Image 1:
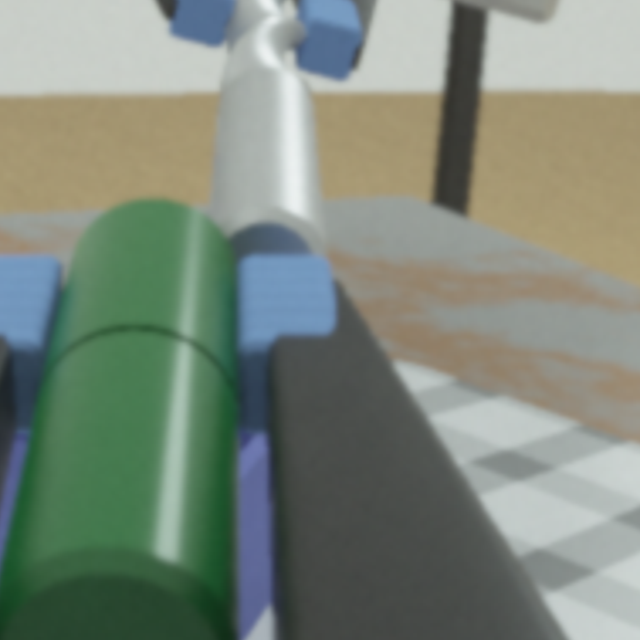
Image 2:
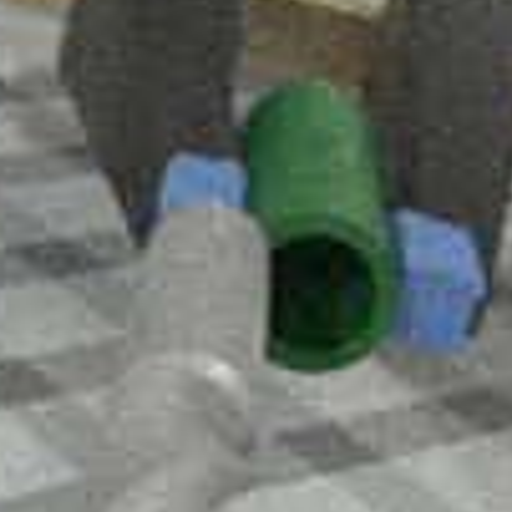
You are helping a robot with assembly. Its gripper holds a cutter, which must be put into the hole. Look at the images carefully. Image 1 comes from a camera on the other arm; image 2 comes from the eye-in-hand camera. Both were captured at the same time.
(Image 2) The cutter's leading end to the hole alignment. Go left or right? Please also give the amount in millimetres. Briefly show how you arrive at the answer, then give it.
Leading end at (208, 257), hole at (314, 294)
Gap along the axis ≈ 0.2 mm
Pushed straight in, it lands at (208, 256)
Its miss has a component of 106.4 px left
Scale that way ≈ 12.01 px/mm
Offset = 106.4 / 12.01 = 8.9 mm
=> 8.9 mm right

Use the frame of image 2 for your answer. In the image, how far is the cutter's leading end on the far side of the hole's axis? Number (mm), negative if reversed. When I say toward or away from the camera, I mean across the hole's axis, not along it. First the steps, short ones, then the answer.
Image 2: leading end at (208, 257), hole at (314, 294)
Image 1: leading end at (265, 267), hole at (153, 277)
Let g be the gap along the axis, d the offset away from image 2's camera, and s the offset to the right in image 2
s ≈ -8.9 mm
In image 2 it looks -3.5 mm out along the axis: 0.29 g + 0.96 d + 0.07 s = -3.5
In image 1 it looks 1.9 mm out along the axis: 0.38 g - 0.92 d + 0.11 s = 1.9
Solving: g = 0.2 mm, d = -3.1 mm
=> -3.1

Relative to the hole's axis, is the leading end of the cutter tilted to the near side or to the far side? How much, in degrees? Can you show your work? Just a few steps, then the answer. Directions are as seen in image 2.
If it were straight, the cutter would be seen about 16° from end-on
It's seen about 15° from end-on
Its back end leans 16 - 15 = 1° to the near side, so its leading end points to the far side
=> 1° to the far side
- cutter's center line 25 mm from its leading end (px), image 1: (265, 168)
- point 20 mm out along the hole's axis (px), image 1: (163, 196)
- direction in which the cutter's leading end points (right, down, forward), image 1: [-0.02, 0.35, -0.94]
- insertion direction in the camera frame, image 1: [0.00, 0.34, -0.94]
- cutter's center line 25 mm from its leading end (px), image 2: (194, 345)
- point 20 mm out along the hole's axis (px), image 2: (317, 369)
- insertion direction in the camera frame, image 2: [-0.02, -0.37, 0.93]
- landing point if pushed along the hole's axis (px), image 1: (265, 268)

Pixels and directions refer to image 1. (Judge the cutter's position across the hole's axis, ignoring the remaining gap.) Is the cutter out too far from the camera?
No

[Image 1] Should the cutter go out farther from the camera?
Yes
